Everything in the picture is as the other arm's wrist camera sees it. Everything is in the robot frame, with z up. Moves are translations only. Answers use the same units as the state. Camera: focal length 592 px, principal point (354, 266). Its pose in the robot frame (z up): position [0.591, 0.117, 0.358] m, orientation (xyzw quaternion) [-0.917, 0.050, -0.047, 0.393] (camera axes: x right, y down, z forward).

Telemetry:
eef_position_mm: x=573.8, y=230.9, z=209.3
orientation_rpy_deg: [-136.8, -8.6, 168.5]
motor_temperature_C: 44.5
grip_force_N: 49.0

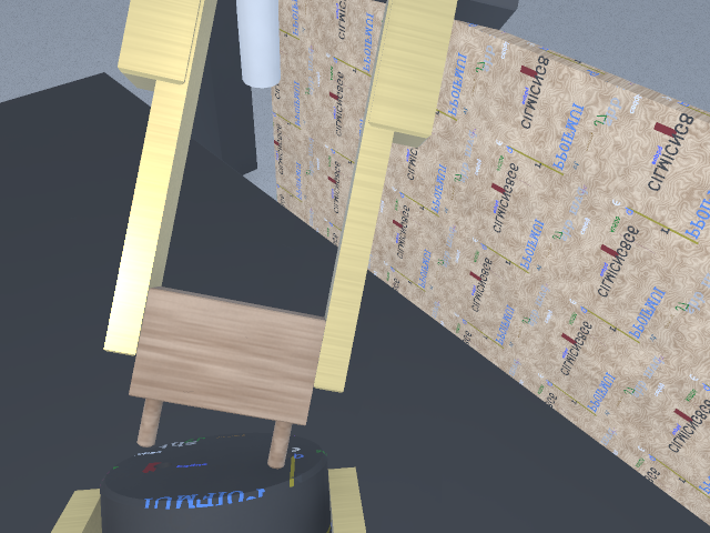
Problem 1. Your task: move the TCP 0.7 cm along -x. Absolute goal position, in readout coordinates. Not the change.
x=566.8, y=230.9, z=209.3
